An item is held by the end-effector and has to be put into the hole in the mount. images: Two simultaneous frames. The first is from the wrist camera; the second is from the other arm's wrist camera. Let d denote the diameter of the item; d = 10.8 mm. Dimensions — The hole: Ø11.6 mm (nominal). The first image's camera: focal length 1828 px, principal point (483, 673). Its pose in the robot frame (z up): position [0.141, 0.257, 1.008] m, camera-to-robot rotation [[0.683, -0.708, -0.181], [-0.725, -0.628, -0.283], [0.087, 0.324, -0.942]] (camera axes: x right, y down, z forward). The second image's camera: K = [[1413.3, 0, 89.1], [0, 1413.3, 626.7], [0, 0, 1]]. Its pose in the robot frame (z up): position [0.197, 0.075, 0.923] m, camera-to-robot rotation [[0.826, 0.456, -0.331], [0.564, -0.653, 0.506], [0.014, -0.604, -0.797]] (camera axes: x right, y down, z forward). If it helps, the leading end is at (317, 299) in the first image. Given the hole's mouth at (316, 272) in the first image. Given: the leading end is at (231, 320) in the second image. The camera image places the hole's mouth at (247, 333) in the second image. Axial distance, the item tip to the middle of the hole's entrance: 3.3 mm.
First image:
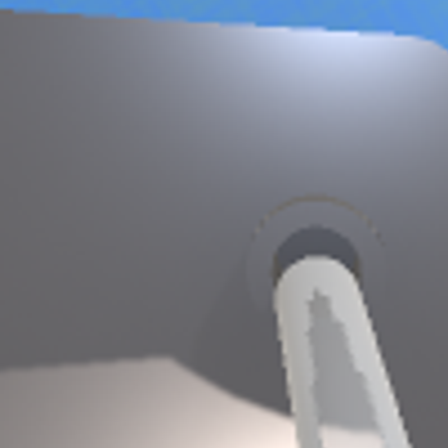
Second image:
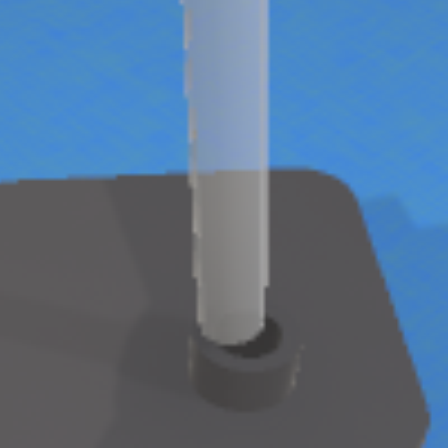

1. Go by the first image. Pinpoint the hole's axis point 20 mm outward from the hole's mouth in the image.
(317, 292)
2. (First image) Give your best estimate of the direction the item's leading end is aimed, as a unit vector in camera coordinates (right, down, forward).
[-0.14, -0.44, 0.89]
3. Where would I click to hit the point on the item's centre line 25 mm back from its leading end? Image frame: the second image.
(228, 197)
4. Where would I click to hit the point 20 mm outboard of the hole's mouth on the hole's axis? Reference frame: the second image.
(260, 233)
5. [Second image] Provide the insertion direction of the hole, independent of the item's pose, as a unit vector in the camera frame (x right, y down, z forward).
[-0.01, 0.60, 0.80]
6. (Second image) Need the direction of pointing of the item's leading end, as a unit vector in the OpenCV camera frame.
[0.10, 0.54, 0.84]
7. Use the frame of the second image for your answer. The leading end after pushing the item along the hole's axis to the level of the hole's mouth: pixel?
(229, 335)
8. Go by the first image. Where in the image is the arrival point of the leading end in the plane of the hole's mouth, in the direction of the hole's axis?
(317, 295)
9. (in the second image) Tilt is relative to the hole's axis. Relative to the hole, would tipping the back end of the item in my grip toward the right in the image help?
Yes
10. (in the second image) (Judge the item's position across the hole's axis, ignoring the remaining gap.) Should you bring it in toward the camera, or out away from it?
Out away from it
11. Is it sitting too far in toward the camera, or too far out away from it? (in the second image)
Too far in toward the camera
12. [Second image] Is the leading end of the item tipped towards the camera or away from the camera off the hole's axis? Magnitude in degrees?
5° away
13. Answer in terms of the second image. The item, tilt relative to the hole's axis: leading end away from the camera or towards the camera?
Away
